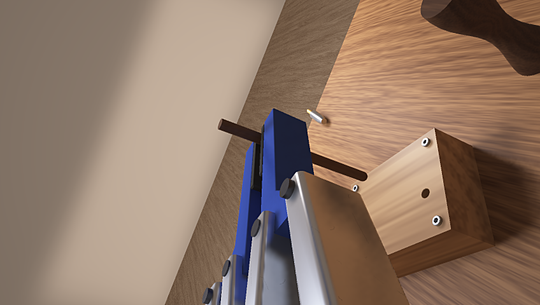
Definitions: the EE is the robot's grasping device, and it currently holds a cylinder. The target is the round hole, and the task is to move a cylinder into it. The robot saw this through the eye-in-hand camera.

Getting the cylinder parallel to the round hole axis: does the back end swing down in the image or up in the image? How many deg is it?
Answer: up, 1°

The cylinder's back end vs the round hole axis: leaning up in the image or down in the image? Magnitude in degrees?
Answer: down, 1°

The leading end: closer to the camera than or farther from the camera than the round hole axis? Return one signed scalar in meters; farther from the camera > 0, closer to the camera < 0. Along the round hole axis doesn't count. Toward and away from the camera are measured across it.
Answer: -0.007

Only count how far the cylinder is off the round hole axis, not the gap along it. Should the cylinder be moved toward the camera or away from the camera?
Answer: away from the camera

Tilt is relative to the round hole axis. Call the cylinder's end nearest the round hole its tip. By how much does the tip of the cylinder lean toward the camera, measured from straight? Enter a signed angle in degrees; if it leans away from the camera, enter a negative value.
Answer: -4°

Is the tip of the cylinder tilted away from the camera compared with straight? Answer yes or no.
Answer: yes

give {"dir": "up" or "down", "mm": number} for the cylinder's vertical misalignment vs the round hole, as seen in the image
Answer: {"dir": "down", "mm": 3}

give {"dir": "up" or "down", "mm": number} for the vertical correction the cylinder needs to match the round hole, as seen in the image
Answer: {"dir": "up", "mm": 3}

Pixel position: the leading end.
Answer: [366, 177]

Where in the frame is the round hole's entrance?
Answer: [425, 193]

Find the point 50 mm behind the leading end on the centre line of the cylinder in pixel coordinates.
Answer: [255, 137]

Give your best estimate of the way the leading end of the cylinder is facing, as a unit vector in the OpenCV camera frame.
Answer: [0.88, 0.31, 0.35]

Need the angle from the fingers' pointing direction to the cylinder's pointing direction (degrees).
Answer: 84°

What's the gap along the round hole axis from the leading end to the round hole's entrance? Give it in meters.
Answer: 0.035 m

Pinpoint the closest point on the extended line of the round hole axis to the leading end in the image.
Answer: [361, 167]

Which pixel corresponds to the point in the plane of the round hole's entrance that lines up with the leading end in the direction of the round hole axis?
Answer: [432, 204]

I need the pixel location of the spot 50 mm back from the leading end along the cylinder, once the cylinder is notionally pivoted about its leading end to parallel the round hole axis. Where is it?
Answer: [254, 133]
